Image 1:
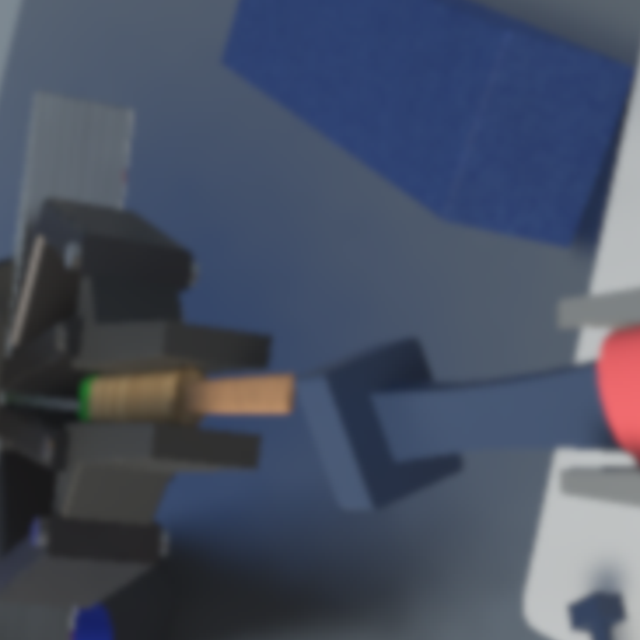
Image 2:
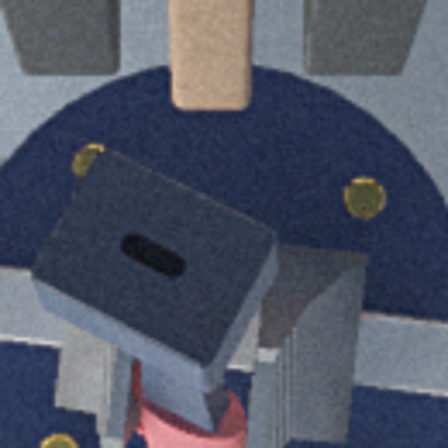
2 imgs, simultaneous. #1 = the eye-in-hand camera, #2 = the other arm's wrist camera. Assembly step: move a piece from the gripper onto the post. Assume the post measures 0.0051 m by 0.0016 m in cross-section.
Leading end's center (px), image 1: (360, 424)
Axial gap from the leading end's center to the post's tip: 28 mm
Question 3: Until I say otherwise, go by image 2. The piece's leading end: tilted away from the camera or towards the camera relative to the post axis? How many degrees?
0°
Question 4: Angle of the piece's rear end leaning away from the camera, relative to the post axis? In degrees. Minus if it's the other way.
0
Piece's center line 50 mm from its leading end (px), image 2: (186, 396)
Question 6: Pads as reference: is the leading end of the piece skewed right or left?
Left
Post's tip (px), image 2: (211, 98)
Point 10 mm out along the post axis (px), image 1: (320, 391)
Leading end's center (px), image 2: (153, 255)
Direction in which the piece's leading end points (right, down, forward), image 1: [-0.41, 0.09, 0.91]
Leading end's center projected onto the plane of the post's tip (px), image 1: (267, 424)
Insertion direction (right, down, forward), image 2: [-0.04, -0.38, -0.92]
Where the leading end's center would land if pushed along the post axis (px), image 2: (143, 137)
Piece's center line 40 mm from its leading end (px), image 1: (559, 408)
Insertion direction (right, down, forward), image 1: [-0.40, 0.05, 0.91]
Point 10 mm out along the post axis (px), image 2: (211, 146)
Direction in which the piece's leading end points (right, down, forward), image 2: [-0.08, -0.37, -0.92]
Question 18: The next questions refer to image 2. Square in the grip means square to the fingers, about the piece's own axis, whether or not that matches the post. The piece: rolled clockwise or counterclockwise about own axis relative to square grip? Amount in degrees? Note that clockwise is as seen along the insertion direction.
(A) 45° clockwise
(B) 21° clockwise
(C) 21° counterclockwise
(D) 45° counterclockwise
C
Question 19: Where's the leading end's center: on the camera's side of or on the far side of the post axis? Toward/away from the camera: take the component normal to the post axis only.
Camera's side
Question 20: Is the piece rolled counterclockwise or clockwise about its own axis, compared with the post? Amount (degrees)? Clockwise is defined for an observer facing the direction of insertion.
Counterclockwise, 28°
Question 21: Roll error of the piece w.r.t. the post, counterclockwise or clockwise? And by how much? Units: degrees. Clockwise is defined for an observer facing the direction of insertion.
Counterclockwise, 28°
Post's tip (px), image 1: (290, 392)
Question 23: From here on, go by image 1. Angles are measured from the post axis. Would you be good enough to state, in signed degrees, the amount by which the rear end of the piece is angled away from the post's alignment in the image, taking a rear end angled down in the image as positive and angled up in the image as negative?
-2°
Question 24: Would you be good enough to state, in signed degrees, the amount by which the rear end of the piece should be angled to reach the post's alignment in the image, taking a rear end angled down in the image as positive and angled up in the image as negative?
+2°
